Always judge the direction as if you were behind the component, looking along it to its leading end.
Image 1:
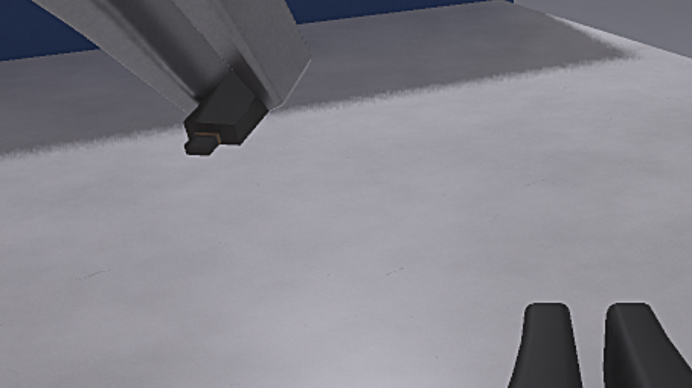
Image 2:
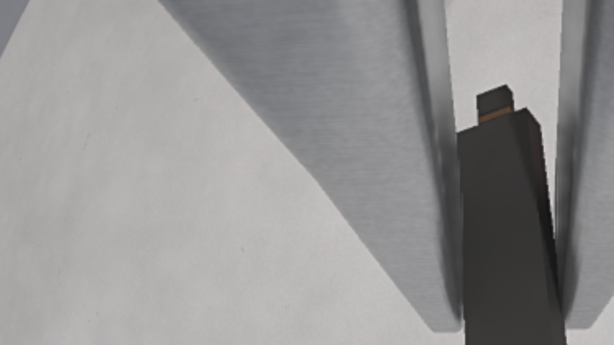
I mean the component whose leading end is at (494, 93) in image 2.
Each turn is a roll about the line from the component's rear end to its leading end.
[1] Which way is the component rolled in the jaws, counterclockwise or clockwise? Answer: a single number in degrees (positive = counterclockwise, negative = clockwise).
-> 26
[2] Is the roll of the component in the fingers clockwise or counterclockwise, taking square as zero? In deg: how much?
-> 26° counterclockwise
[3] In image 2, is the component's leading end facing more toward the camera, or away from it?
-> Away
